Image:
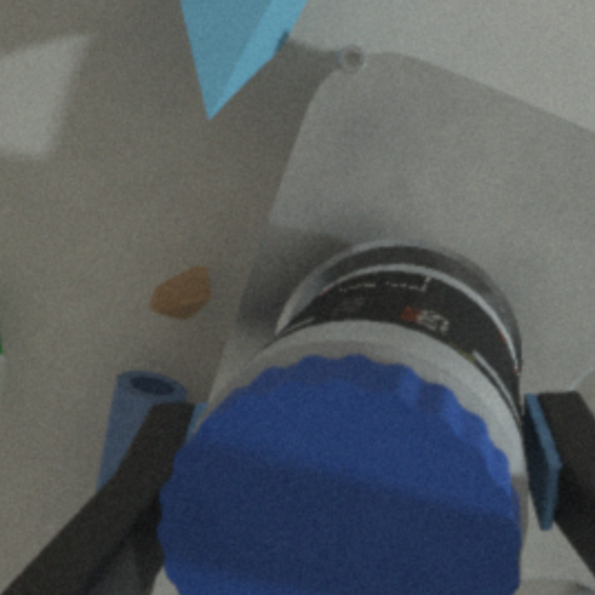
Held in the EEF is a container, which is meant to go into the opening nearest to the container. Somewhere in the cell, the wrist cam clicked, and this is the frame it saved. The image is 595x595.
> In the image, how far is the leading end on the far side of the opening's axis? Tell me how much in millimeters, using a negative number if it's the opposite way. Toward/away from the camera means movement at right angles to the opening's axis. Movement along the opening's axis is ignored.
1

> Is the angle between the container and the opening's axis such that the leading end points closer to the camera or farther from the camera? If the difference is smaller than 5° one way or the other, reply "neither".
neither

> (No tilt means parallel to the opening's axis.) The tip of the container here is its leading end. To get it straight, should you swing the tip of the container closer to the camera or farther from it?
closer

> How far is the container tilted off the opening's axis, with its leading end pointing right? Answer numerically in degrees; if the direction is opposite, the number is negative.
9
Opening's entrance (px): [398, 363]
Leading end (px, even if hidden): [400, 378]
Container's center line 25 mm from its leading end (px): [386, 416]
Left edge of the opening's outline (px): [283, 382]
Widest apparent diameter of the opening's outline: 233 px
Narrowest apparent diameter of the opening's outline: 221 px
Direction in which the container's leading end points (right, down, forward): [0.16, -0.37, 0.92]
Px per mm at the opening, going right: 4.2
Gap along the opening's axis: 8 mm
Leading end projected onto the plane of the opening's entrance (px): [398, 367]
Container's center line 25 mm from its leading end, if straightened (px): [406, 417]
